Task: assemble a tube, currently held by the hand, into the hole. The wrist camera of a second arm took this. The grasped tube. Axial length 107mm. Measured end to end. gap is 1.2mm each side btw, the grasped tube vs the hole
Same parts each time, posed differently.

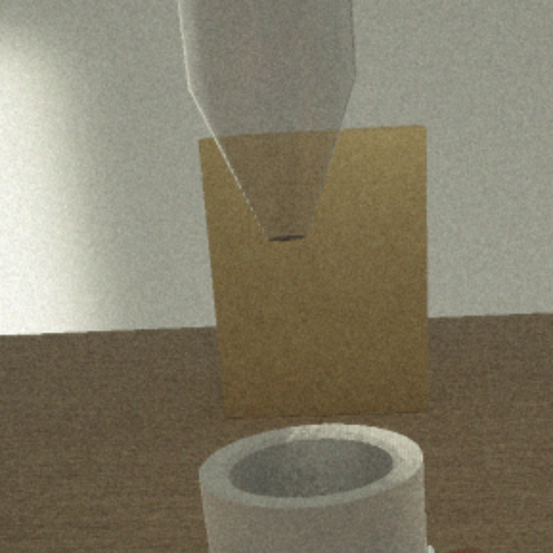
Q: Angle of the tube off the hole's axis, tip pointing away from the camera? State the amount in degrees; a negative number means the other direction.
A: 0
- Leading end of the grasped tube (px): [287, 238]

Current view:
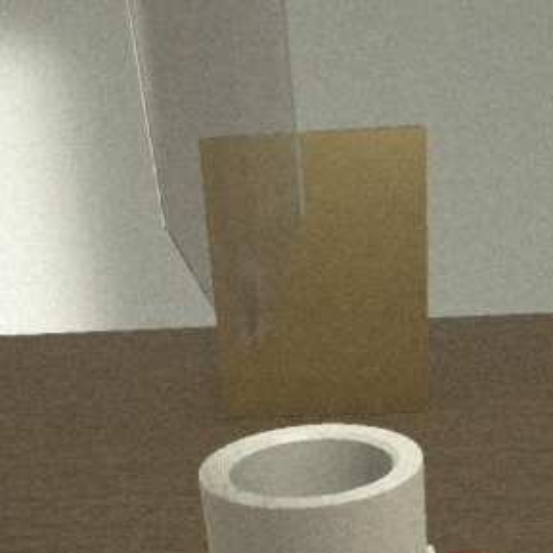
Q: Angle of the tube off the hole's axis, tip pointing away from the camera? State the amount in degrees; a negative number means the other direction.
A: 4
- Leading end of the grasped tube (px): [249, 339]

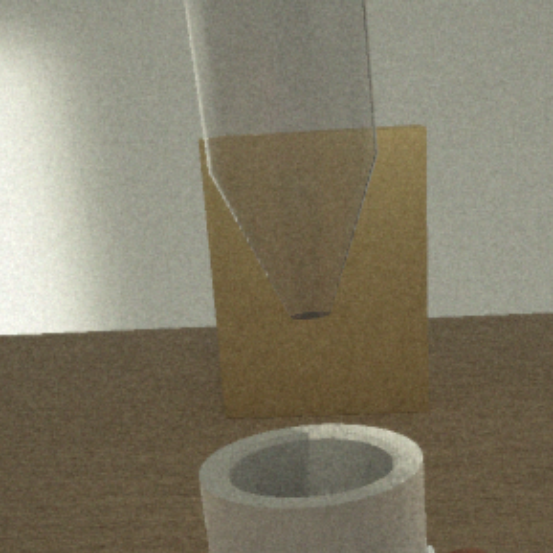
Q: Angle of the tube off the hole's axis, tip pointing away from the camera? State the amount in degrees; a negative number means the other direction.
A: -2
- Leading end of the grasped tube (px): [310, 315]

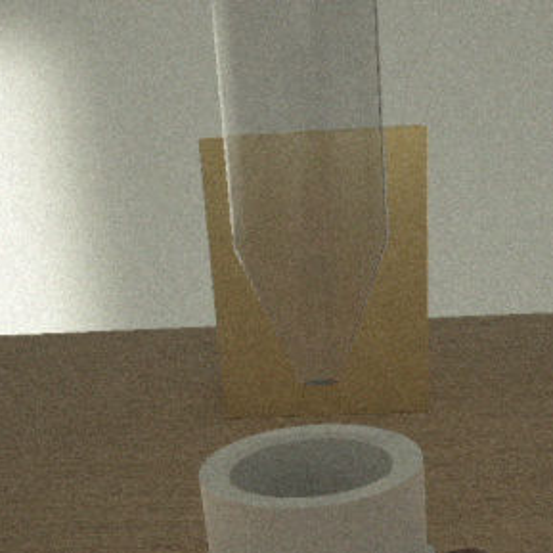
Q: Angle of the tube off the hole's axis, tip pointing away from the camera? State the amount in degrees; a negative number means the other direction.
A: -8
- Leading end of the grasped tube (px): [320, 382]

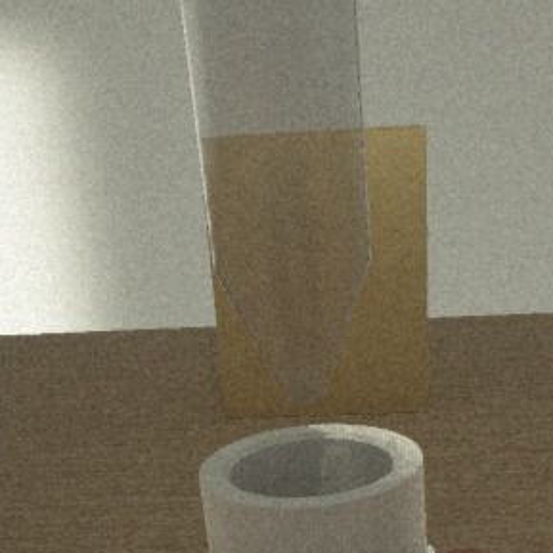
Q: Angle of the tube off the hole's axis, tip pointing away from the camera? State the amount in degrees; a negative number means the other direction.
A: 0
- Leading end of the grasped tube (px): [304, 397]

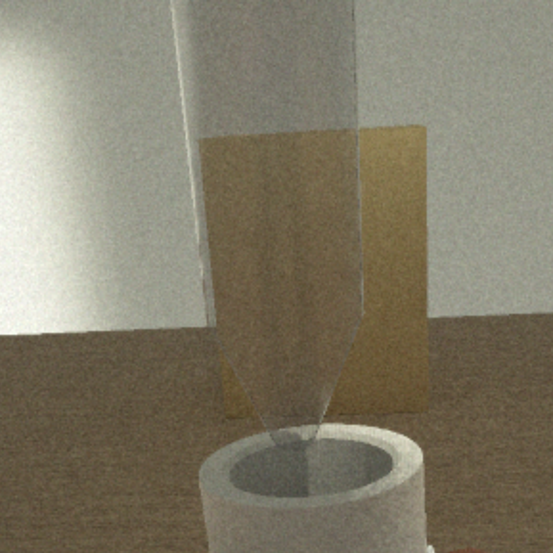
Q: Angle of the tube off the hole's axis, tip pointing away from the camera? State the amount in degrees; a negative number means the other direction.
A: 4
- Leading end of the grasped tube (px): [294, 443]

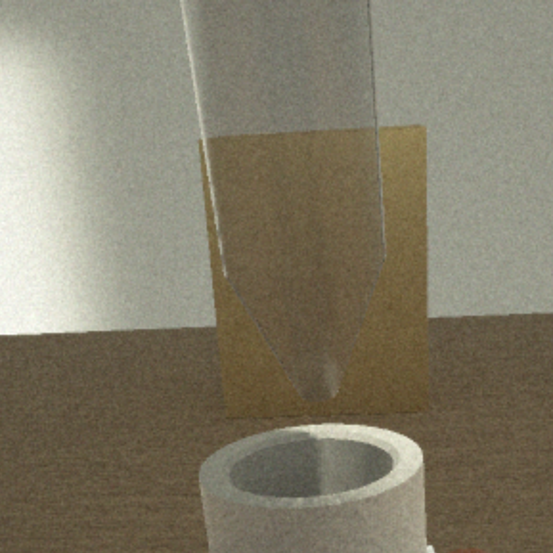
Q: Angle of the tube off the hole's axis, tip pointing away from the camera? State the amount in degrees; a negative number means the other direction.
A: 9
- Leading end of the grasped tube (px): [318, 392]

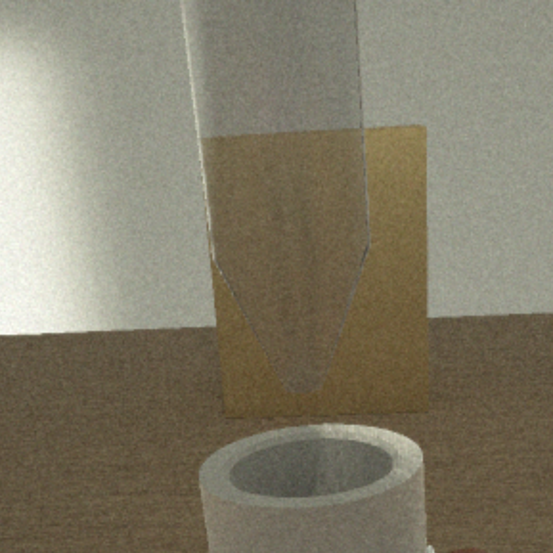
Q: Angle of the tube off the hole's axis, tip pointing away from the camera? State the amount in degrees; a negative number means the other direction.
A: 0
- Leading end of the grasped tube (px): [304, 387]
